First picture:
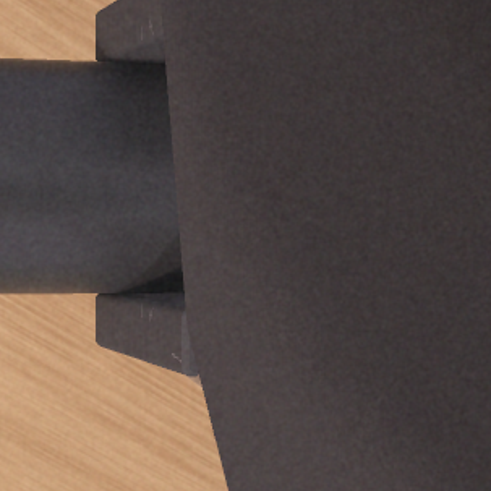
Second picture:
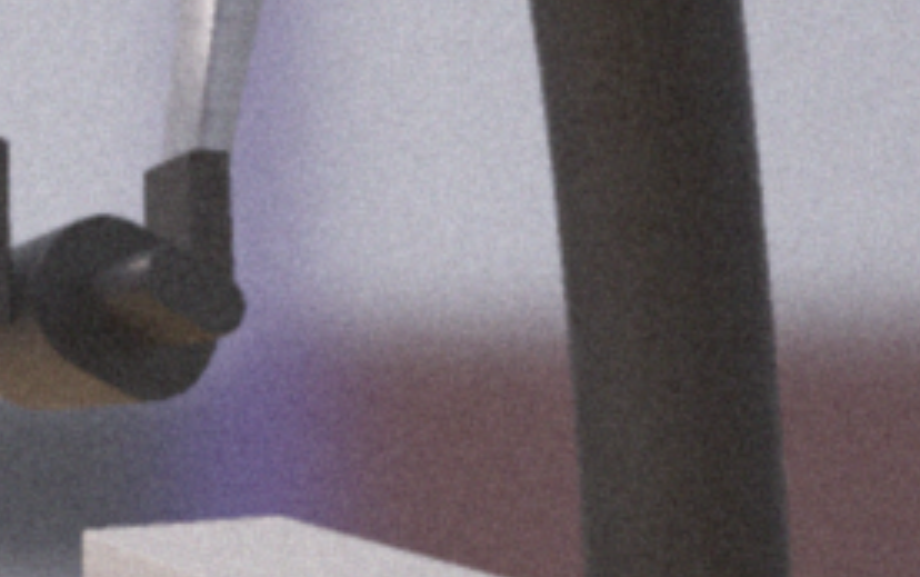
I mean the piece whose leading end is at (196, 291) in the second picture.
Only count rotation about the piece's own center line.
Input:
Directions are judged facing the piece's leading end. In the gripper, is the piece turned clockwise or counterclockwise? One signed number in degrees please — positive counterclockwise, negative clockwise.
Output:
-28
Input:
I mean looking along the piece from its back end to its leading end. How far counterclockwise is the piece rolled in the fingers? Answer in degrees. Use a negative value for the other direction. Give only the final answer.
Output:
28
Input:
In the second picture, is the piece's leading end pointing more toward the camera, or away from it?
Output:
Toward
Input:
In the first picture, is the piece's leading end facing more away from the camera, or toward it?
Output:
Away
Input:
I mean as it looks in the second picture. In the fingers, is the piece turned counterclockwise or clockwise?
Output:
Clockwise
